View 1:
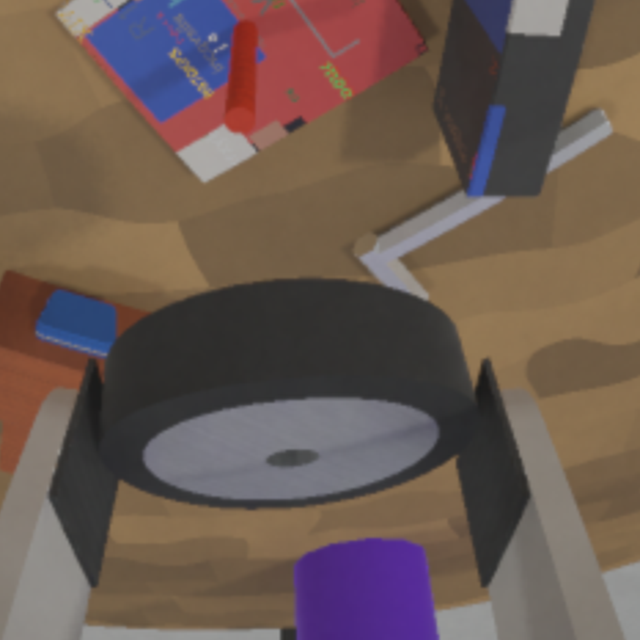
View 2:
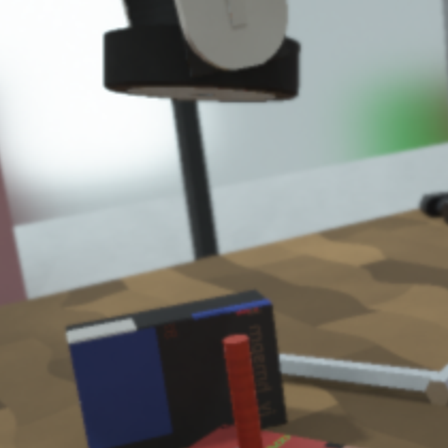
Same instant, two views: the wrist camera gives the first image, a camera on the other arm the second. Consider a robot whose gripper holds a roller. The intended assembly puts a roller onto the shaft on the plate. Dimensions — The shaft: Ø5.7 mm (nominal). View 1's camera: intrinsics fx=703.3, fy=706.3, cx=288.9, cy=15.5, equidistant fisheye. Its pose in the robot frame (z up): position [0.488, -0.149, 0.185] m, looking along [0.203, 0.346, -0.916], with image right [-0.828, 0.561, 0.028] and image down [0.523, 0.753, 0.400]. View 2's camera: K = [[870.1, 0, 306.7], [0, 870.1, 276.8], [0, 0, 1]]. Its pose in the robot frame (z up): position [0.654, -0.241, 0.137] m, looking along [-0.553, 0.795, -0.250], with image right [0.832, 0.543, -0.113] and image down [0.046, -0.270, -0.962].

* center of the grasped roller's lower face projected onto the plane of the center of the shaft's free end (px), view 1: (277, 130)
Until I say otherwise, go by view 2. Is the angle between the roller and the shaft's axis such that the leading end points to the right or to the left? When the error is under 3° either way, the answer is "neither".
left
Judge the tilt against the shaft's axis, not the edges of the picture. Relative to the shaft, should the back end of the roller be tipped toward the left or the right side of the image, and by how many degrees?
Toward the left side, 9 degrees
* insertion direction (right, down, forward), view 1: [-0.03, -0.40, 0.92]
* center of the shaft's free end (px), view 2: (235, 339)
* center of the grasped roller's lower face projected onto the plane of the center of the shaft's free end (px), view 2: (235, 329)
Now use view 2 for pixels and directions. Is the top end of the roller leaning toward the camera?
No
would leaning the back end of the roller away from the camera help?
no
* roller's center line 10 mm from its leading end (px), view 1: (291, 446)
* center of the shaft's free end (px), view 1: (239, 121)
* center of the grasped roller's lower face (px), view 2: (201, 94)
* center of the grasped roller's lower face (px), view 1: (283, 372)
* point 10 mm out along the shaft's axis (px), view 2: (229, 297)
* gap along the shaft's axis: 54.7 mm
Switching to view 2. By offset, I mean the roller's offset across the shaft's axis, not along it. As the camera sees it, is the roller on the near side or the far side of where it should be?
the far side
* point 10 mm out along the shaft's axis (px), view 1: (237, 152)
